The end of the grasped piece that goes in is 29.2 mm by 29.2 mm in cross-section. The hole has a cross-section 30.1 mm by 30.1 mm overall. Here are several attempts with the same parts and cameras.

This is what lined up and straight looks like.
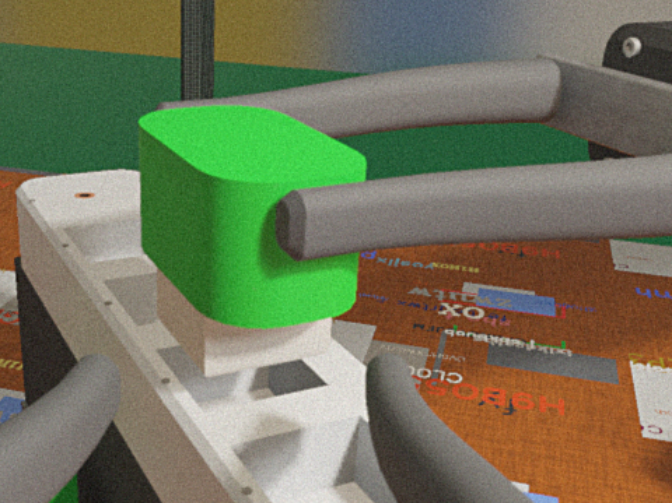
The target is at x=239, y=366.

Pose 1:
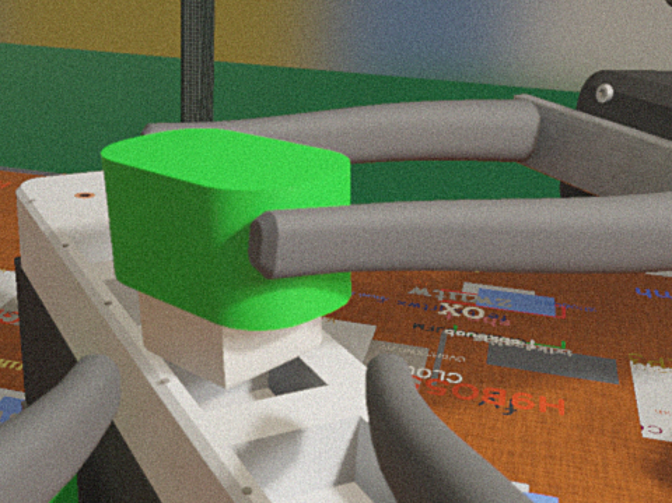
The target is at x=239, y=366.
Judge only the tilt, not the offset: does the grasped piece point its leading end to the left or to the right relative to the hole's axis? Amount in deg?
4° right

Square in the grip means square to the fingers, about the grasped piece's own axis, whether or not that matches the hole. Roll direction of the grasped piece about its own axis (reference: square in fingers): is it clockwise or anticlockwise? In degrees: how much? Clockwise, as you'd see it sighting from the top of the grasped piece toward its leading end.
18° anticlockwise

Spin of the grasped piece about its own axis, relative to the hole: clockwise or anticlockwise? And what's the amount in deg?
18° anticlockwise

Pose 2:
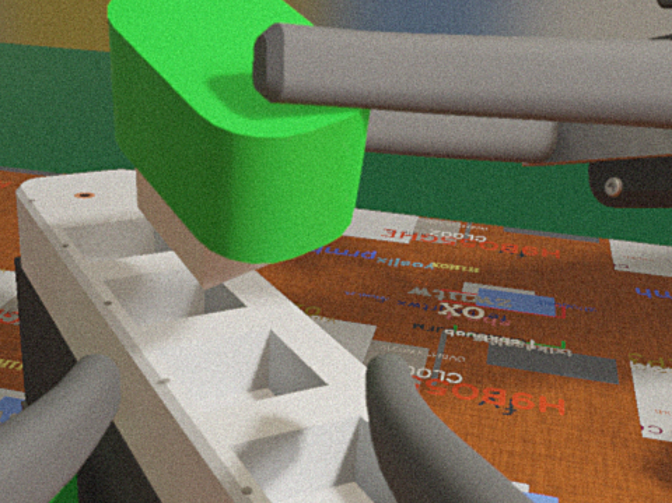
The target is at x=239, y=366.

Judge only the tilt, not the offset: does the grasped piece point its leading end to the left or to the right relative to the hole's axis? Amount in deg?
1° left

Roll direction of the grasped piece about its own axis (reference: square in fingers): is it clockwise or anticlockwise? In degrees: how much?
3° anticlockwise

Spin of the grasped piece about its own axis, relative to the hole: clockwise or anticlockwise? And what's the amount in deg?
8° anticlockwise

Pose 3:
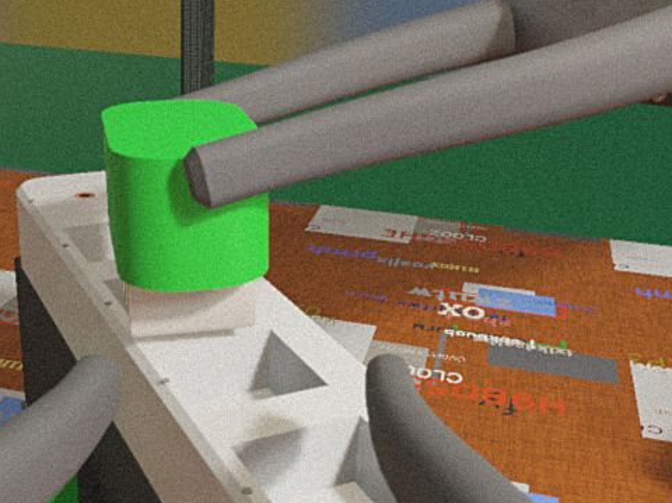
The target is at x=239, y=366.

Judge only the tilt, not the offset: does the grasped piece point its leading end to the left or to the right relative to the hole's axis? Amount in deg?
2° right

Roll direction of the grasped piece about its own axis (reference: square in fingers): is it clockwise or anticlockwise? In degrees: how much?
9° clockwise

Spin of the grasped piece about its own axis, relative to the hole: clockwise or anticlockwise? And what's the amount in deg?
13° clockwise

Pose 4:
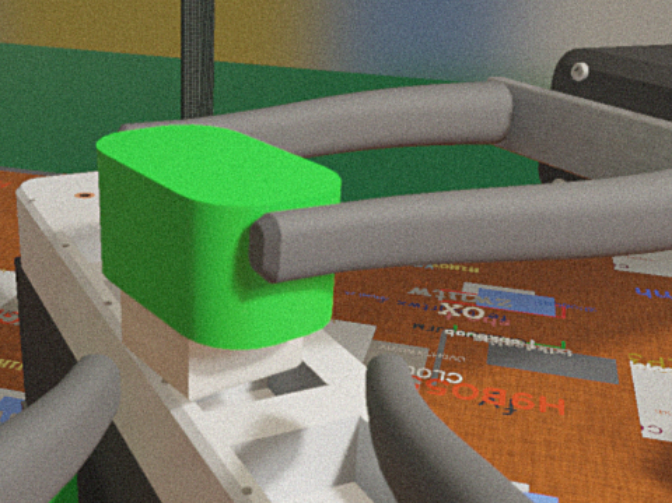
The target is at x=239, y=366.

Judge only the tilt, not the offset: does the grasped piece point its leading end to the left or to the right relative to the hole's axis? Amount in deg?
0°

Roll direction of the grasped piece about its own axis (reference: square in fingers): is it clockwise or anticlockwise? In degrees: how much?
6° anticlockwise

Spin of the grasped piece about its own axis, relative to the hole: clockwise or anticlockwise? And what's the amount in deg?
10° anticlockwise

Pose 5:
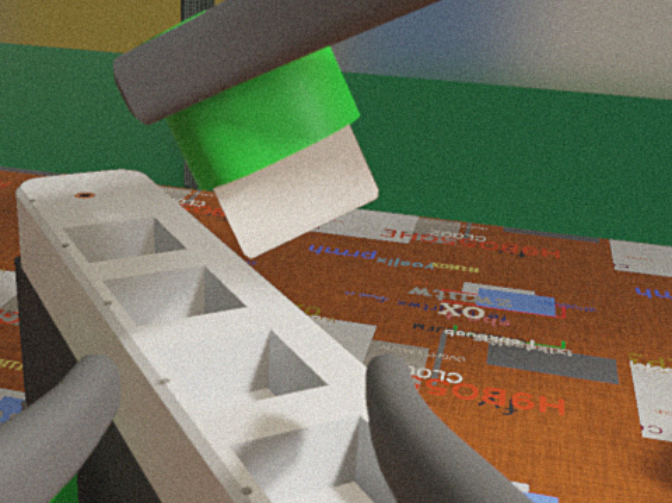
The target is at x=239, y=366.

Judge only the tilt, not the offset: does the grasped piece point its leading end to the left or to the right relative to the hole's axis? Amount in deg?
27° right

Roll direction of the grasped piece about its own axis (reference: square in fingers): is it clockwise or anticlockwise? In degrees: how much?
27° anticlockwise

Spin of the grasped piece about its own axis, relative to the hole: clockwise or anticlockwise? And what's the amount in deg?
18° clockwise

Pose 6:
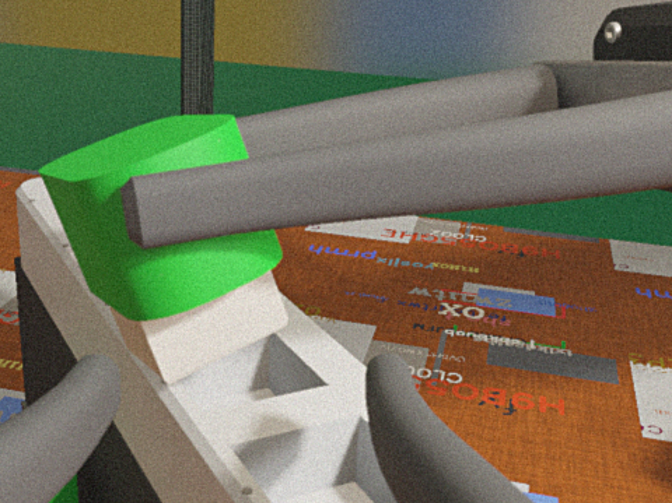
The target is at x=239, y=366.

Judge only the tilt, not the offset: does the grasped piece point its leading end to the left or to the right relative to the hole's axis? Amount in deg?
21° right

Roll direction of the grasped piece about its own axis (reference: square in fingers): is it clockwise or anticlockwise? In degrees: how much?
10° anticlockwise

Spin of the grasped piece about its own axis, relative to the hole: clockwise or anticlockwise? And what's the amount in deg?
0°

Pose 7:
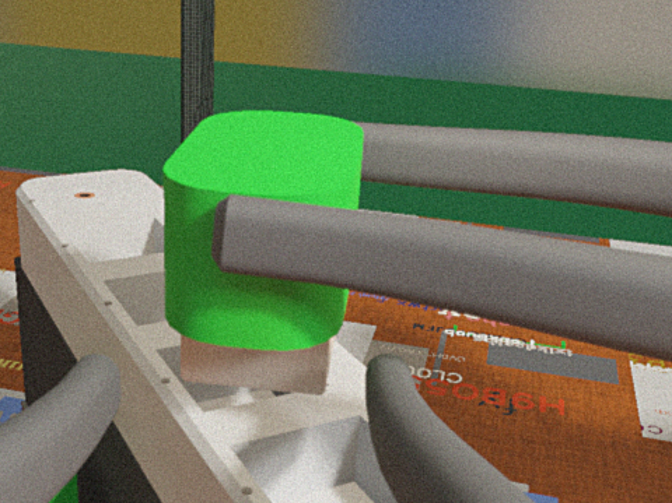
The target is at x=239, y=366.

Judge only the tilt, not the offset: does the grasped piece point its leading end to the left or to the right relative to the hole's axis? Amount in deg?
0°

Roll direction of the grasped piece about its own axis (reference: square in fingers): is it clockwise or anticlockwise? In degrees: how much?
5° clockwise

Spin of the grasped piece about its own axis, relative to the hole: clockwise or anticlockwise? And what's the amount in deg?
34° clockwise
